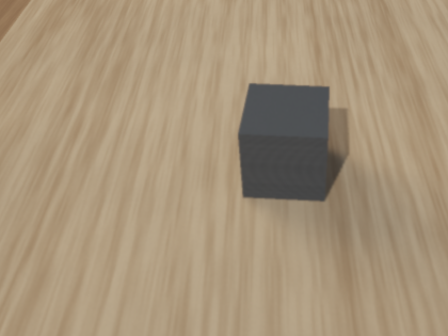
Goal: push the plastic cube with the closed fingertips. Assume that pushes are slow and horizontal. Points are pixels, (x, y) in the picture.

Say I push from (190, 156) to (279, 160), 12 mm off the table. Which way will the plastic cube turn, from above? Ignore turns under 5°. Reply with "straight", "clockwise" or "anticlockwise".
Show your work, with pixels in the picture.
In the picture, it goes mostly right.
The center of mass is at (286, 141).
The push's line passes below the center of mass.
Pushing right, below the center of mass, turns it counterclockwise.
Answer: anticlockwise
